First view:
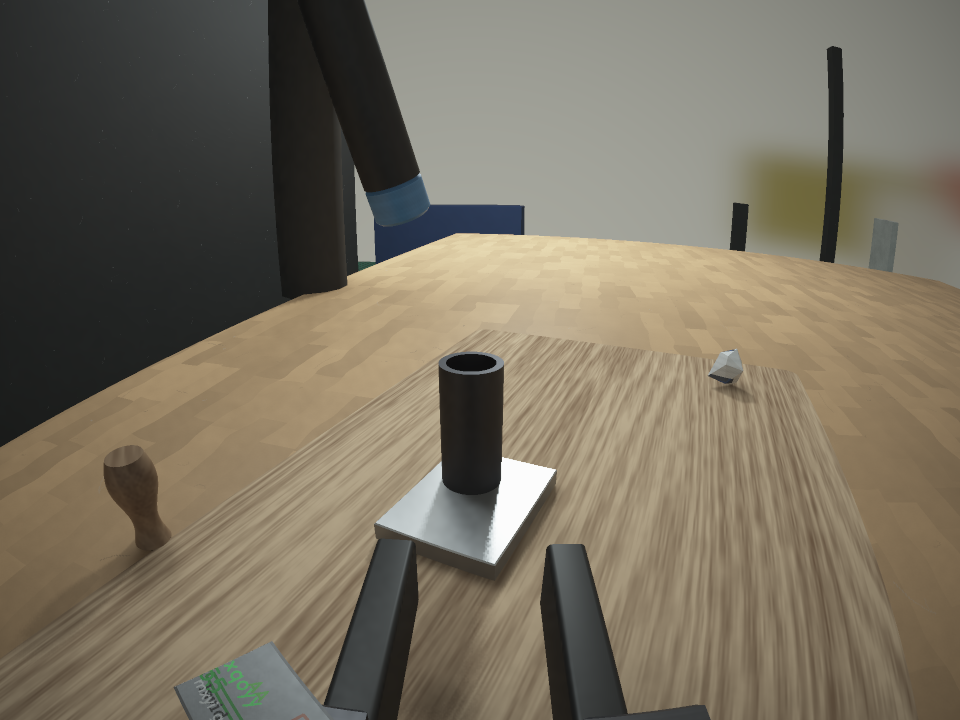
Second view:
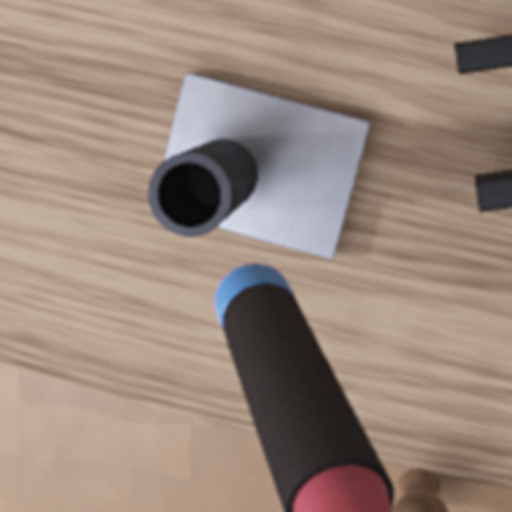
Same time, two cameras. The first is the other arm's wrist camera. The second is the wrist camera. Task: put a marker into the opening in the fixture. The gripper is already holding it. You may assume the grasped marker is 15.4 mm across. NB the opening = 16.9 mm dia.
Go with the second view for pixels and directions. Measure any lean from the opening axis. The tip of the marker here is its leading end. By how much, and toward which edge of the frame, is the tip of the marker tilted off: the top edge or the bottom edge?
11° toward the top edge
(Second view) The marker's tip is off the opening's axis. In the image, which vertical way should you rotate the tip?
Down
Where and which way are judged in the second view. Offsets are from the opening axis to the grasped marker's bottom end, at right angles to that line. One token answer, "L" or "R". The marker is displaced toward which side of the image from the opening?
R
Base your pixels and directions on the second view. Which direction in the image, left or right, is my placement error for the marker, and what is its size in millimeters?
Right, 24 mm
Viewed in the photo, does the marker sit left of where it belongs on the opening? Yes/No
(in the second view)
No
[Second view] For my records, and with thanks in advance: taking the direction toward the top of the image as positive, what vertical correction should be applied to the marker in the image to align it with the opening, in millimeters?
+14 mm
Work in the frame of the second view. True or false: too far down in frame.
True
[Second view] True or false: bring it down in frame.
False
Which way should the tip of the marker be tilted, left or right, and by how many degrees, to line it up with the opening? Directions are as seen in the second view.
Right, 18 degrees
